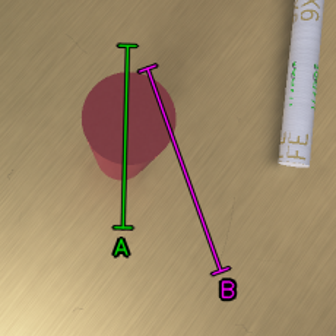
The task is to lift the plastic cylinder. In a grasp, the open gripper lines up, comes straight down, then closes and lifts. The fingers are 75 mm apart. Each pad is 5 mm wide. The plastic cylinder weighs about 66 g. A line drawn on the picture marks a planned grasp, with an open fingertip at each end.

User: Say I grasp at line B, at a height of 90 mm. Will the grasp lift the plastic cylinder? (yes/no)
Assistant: no
